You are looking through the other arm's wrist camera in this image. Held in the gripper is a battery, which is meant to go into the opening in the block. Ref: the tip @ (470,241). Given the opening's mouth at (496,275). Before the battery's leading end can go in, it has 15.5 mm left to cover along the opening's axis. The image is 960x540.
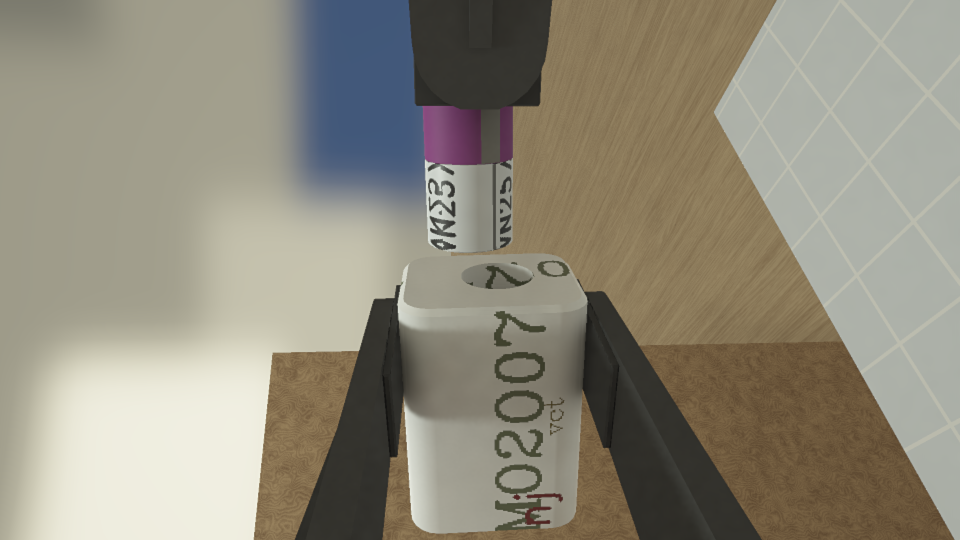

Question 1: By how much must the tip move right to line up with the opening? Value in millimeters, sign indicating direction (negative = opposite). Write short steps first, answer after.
Tip at (470,241), opening at (496,275)
Gap along the axis ≈ 15.5 mm
Pushed straight in, it lands at (471,324)
Its miss has a component of 25.2 px left
Scale that way ≈ 5.06 px/mm
Offset = 25.2 / 5.06 = 5.0 mm
So: +5.0

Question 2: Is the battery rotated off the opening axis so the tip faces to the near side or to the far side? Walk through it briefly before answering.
Tip at (470,241)
20 mm back along its center line: (468,121)
If it were straight, that would be at (468,121)
The difference has a component of 0.6 px to the far side
At about 0.8 px/mm, that's 0.6 / 0.8 = 0.7 mm
Its rear end leans asin(0.7 / 20) = 2° that way, so its tip points to the near side
So: near side

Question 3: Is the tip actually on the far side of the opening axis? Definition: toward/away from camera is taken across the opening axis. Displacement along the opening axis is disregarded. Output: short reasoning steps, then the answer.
Tip at (470,241), opening at (496,275)
Gap along the axis ≈ 15.5 mm
Pushed straight in, it lands at (471,324)
Its miss has a component of 48.5 px to the near side
Scale that way ≈ 2.01 px/mm
Offset = 48.5 / 2.01 = 24.1 mm
So: no

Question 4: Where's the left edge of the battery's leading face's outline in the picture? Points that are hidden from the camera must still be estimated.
(428,242)

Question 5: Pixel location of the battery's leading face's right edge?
(512,241)

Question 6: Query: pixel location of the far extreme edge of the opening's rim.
(496,262)

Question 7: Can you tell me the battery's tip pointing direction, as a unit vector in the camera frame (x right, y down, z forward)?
[0.01, 0.95, 0.32]

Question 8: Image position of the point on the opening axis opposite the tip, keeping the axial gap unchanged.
(496,205)
